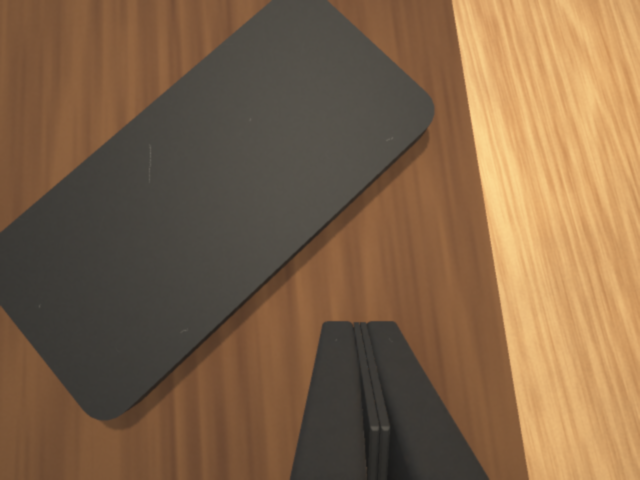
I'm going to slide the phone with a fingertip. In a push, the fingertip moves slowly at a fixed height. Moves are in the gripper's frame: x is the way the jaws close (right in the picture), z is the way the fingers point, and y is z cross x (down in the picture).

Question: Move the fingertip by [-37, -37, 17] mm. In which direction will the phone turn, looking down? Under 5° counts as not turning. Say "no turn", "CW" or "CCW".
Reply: no turn
